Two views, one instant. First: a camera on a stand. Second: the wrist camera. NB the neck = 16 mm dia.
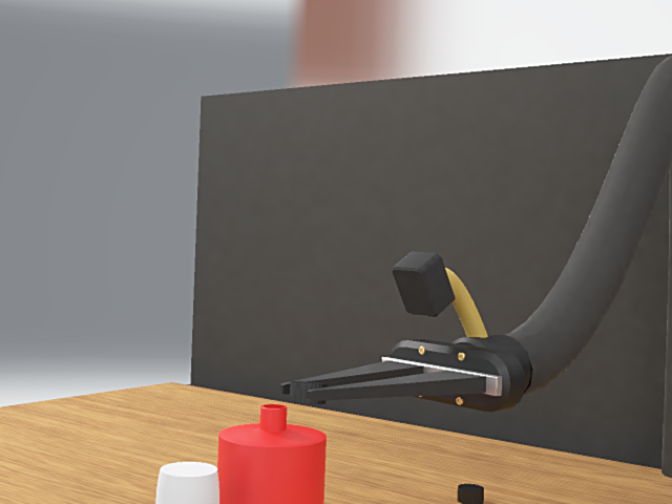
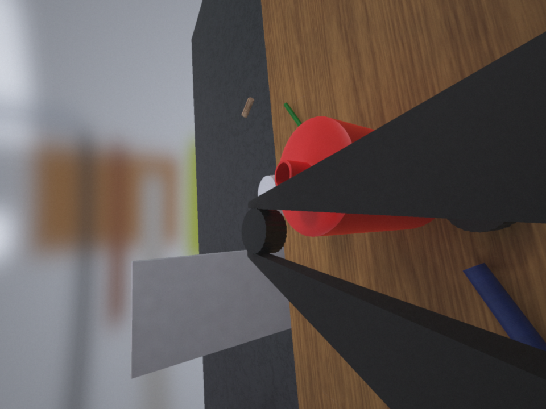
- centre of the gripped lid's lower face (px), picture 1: [307, 402]
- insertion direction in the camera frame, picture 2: [0.86, 0.01, 0.51]
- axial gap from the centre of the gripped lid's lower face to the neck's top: 6.4 mm
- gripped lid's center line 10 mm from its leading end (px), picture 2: [255, 230]
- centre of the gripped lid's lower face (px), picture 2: [273, 231]
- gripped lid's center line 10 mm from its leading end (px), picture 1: [308, 385]
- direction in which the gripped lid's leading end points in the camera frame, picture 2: [0.80, 0.07, 0.60]
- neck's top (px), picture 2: [282, 175]
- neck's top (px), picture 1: [273, 406]
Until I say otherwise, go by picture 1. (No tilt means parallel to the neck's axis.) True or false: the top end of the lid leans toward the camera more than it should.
False
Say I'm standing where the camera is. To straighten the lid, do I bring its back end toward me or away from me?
Toward
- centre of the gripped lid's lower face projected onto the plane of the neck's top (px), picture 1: [307, 413]
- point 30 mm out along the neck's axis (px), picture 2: [226, 170]
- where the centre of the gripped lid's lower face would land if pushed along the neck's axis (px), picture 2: [283, 230]
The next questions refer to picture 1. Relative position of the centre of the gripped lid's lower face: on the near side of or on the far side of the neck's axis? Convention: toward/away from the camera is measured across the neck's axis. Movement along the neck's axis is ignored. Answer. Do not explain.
near side
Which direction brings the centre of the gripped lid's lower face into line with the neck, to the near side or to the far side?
far side
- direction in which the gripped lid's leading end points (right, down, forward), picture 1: [-0.07, 0.99, -0.11]
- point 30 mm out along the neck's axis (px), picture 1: [275, 356]
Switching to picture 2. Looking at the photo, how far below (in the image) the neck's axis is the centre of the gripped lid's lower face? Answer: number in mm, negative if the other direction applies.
27.9
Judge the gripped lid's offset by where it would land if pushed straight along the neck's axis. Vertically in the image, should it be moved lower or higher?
Higher
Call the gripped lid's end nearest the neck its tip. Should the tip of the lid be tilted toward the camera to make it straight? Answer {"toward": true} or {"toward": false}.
{"toward": true}
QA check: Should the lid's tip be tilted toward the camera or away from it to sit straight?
The tip should be tilted 6° toward the camera.
